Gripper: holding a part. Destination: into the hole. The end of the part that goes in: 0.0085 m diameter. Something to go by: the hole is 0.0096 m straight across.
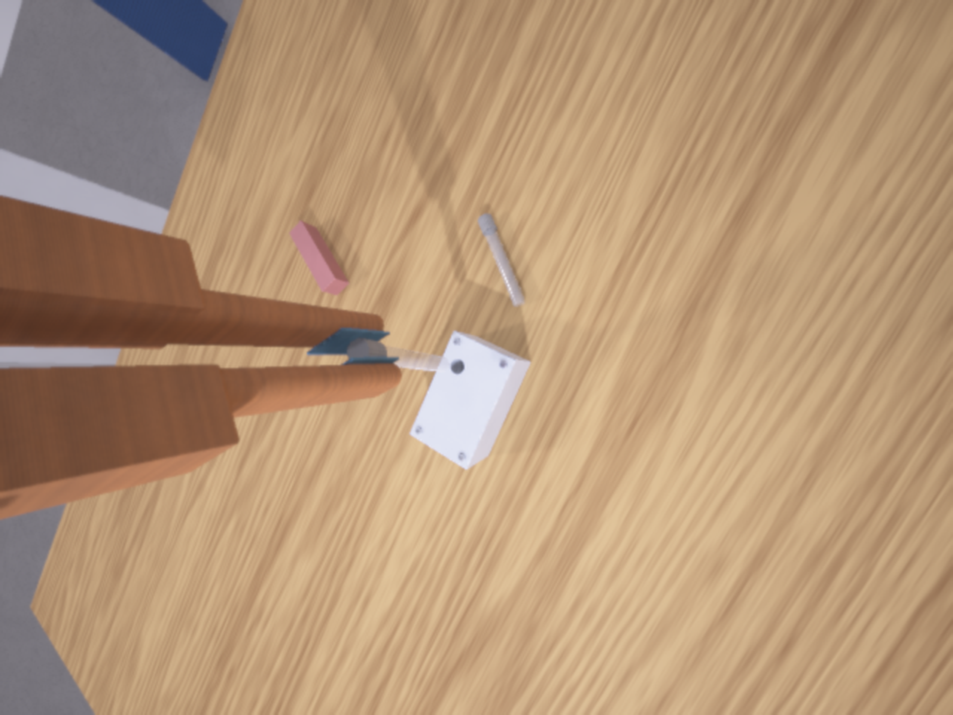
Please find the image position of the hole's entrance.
(457, 366)
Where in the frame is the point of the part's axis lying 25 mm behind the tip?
(419, 360)
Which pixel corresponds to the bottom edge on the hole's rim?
(456, 374)
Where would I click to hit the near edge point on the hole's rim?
(464, 366)
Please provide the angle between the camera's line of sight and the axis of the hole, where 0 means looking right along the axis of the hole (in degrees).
25
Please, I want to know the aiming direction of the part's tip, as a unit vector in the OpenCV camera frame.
[0.35, 0.10, 0.93]
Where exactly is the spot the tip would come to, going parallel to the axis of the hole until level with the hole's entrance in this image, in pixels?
(457, 365)
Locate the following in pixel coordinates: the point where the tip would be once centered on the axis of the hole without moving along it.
(443, 365)
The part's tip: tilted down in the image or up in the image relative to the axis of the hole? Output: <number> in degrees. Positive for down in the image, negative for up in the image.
3
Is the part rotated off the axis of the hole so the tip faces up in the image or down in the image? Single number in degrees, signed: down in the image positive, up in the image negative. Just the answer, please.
3
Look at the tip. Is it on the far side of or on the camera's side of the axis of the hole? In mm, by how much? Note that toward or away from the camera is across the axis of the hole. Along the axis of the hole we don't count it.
0.3 mm to the far side
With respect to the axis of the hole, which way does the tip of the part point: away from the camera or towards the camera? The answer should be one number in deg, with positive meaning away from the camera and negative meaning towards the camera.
-1
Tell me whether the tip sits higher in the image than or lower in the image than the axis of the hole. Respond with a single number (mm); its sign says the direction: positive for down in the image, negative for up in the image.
-0.8
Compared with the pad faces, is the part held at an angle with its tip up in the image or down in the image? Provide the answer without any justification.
down
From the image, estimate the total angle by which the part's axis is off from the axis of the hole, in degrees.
3
